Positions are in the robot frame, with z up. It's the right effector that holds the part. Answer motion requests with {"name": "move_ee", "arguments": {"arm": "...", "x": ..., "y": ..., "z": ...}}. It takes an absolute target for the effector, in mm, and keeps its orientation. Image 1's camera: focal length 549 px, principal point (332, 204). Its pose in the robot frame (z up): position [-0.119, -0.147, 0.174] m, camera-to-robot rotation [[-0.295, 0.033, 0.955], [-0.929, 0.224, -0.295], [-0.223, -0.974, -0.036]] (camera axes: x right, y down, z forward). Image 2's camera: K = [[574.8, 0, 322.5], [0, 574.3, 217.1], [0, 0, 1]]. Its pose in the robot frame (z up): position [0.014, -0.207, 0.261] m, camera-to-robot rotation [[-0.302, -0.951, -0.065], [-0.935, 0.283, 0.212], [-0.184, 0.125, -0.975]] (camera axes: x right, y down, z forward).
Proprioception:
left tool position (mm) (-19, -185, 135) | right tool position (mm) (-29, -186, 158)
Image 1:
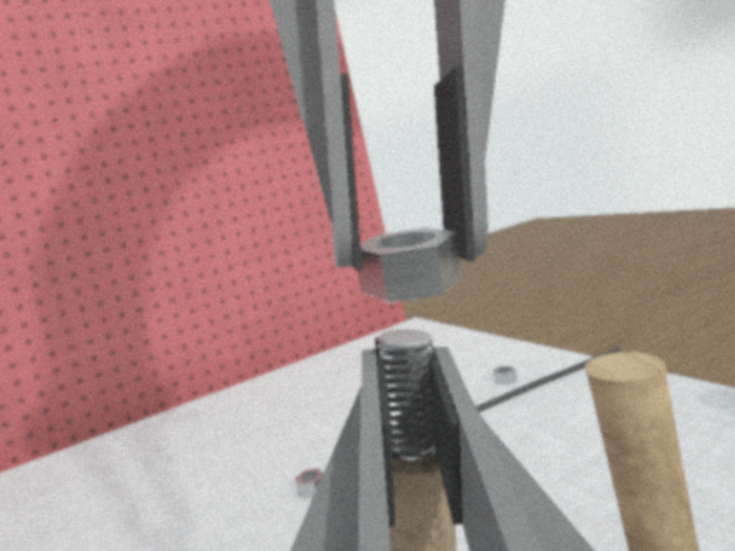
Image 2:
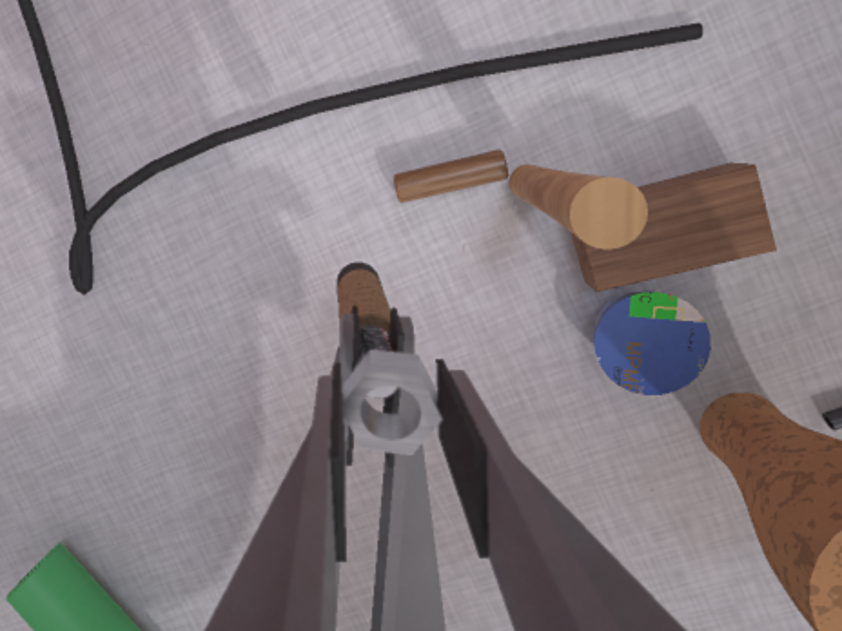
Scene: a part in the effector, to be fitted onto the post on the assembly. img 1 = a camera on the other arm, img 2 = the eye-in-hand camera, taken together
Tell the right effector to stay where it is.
{"name": "move_ee", "arguments": {"arm": "right", "x": -29, "y": -186, "z": 158}}

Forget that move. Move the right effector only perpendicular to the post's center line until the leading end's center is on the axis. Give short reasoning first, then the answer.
Now at (-29, -186, 158)
Move by (-1, 2, 0)
x: -29 - 1 = -30
y: -186 + 2 = -184
z: 158 + 0 = 158
Final answer: {"name": "move_ee", "arguments": {"arm": "right", "x": -30, "y": -184, "z": 158}}
